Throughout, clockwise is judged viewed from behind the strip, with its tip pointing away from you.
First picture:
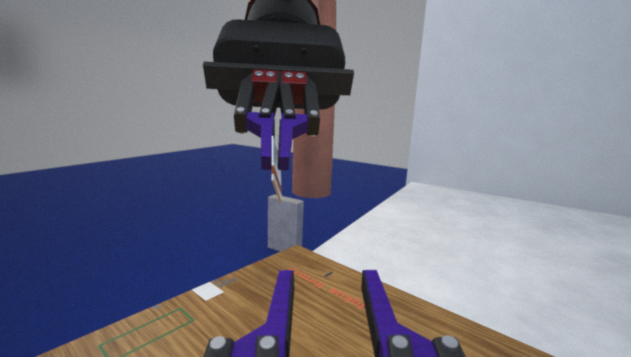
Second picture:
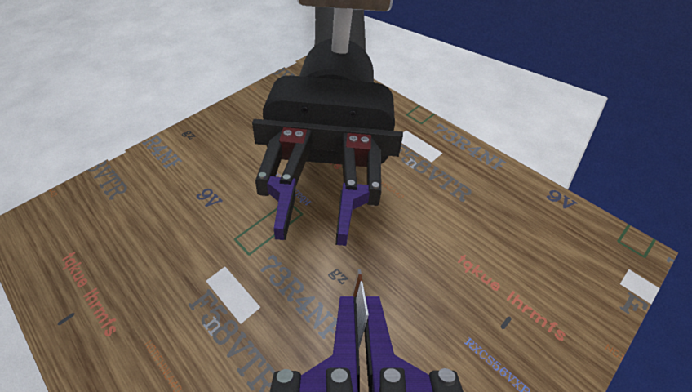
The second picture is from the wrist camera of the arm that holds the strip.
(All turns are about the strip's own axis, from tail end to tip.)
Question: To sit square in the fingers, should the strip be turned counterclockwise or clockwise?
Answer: Counterclockwise
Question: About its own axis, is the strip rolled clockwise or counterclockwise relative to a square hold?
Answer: Clockwise
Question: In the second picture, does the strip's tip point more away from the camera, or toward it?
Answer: Away
